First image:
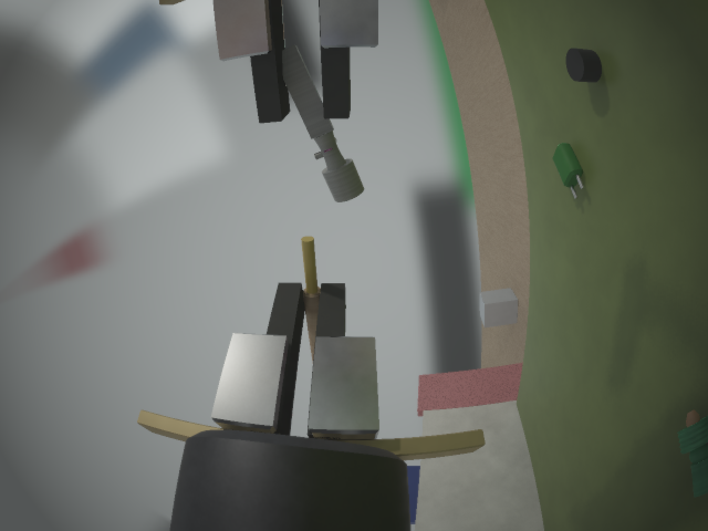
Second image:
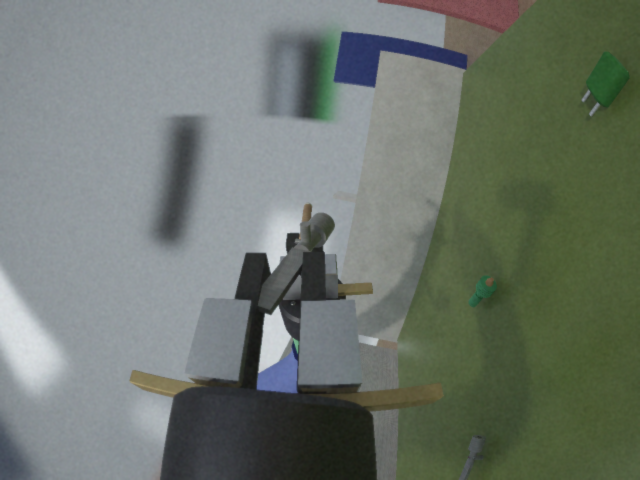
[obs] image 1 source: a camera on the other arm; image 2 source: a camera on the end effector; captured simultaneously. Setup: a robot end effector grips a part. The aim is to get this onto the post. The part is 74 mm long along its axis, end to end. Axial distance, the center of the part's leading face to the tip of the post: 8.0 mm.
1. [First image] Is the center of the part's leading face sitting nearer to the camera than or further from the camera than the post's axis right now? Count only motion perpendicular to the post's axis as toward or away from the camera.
Further
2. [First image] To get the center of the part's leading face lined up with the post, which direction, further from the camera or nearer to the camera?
Nearer
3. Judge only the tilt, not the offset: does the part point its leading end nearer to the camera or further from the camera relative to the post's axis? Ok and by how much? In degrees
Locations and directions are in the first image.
1.2° further
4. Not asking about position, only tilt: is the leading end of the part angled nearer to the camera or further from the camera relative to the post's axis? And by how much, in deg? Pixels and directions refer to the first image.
1.2° further
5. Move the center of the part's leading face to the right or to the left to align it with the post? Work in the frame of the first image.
Left
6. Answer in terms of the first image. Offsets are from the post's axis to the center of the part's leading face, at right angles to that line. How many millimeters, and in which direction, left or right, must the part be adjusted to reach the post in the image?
19 mm, left
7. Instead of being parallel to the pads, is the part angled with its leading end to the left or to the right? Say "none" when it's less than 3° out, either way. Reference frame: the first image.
Right
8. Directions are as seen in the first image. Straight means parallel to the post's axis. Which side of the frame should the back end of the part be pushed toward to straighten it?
Right
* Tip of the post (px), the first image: [307, 238]
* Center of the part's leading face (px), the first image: [349, 194]
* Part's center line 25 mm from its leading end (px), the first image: [328, 147]
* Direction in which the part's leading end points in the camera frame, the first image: [0.37, 0.77, 0.53]
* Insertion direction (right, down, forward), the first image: [0.00, 0.85, 0.52]
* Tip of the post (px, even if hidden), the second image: [302, 259]
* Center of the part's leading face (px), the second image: [323, 223]
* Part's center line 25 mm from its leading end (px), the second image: [306, 245]
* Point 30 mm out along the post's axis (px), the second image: [299, 286]
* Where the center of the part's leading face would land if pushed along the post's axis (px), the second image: [323, 217]
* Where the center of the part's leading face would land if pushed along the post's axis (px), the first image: [349, 210]
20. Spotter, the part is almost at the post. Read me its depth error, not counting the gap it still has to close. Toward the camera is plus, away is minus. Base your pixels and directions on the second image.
+33 mm
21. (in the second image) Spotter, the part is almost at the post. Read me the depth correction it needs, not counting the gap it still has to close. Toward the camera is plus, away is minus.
-33 mm
